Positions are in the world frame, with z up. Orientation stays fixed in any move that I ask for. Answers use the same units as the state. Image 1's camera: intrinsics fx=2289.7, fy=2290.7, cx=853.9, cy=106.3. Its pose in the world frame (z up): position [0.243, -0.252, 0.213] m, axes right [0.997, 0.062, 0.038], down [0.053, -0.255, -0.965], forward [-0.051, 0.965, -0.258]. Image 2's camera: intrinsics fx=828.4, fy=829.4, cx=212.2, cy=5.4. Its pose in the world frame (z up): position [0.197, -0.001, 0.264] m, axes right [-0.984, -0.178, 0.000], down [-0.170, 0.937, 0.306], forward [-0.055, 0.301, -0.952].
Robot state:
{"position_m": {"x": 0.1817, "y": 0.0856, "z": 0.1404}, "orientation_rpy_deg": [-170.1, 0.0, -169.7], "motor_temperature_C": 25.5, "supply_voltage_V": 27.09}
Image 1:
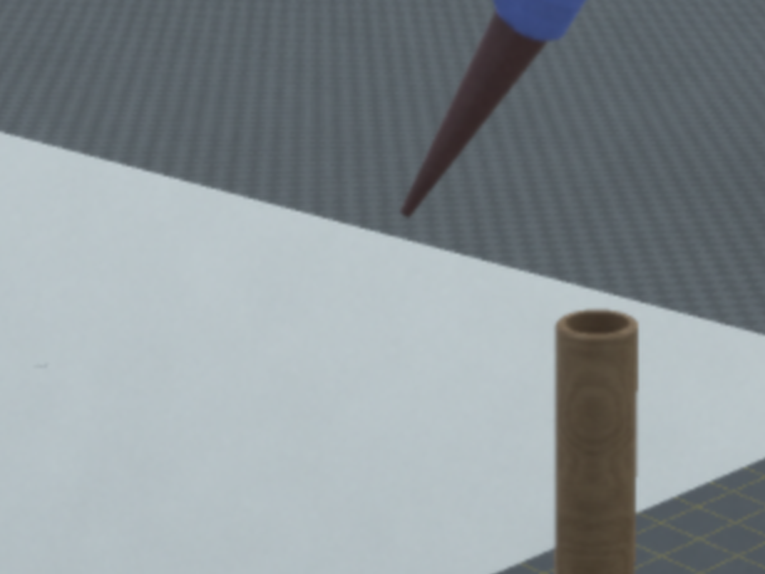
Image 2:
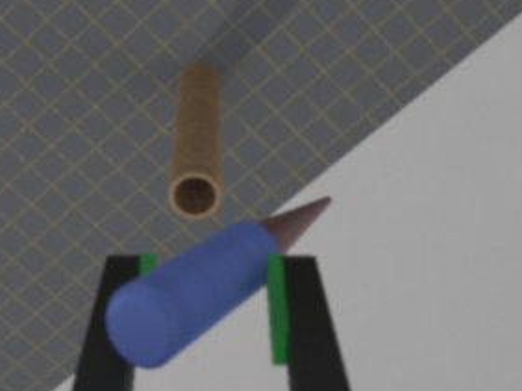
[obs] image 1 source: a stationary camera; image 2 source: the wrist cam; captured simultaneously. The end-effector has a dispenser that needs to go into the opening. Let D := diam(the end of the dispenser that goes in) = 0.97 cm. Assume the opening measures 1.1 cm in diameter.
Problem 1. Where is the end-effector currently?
{"x": 0.1817, "y": 0.0856, "z": 0.1404}
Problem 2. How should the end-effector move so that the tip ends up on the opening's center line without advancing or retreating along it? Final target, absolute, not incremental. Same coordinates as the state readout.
{"x": 0.2096, "y": 0.1038, "z": 0.1404}
